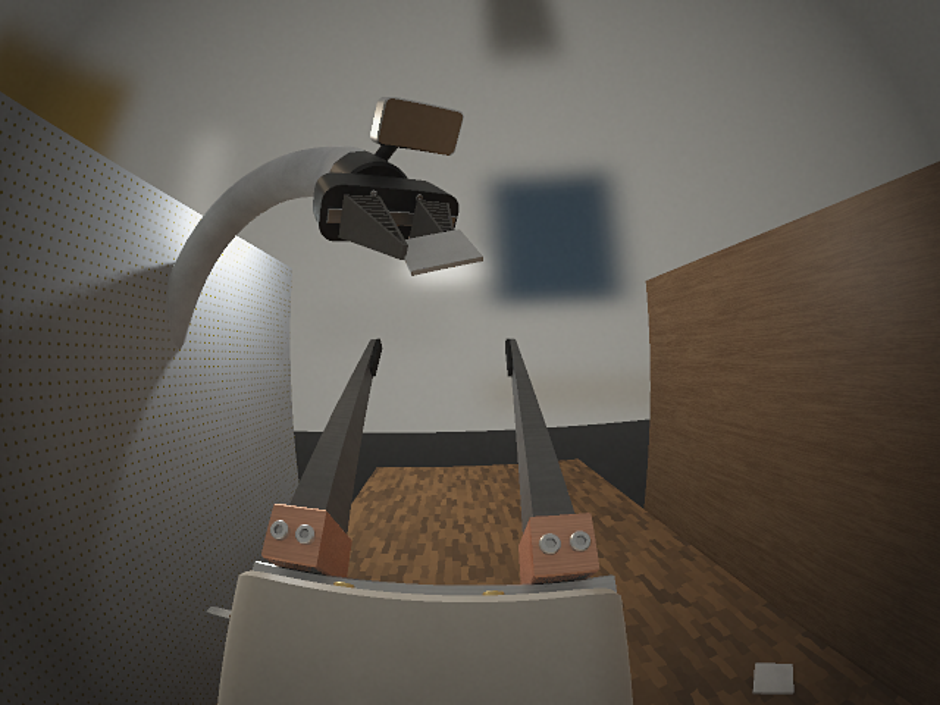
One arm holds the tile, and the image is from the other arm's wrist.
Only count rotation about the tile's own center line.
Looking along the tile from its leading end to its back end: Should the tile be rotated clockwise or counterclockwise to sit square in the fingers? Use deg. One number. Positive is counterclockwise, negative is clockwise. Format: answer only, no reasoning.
-18
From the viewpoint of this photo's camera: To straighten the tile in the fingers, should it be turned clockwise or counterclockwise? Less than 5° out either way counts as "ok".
Clockwise
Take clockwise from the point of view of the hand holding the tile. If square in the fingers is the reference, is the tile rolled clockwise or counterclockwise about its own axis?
Clockwise
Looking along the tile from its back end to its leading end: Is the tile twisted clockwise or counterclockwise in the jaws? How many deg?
18° clockwise
